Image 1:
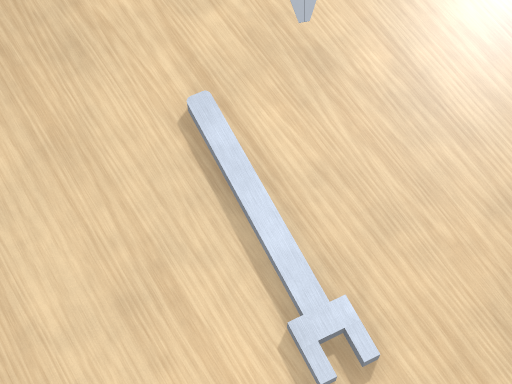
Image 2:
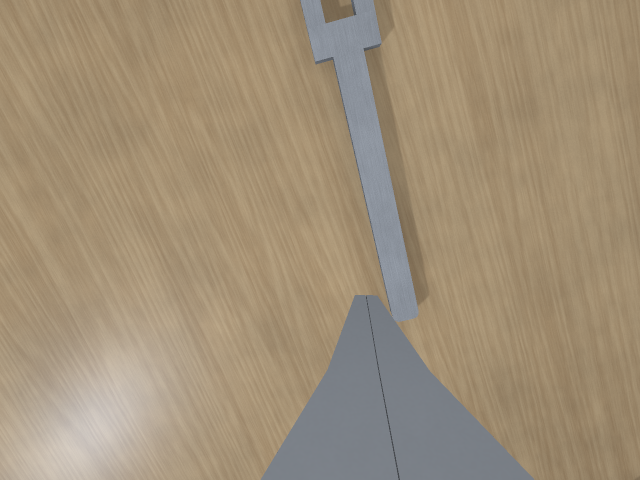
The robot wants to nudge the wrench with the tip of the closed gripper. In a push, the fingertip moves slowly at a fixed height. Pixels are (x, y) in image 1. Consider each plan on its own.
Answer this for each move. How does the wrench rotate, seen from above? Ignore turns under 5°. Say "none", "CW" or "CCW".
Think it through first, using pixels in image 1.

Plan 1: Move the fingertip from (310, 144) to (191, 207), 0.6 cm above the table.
Center of mass: (273, 235)
Looking along the push, its line passes 4.8 cm right of the center of mass.
Pushing on the right turns it counterclockwise.
Answer: CCW

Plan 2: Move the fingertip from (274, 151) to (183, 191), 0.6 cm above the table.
Center of mass: (273, 235)
Looking along the push, its line passes 5.8 cm right of the center of mass.
Pushing on the right turns it counterclockwise.
Answer: CCW
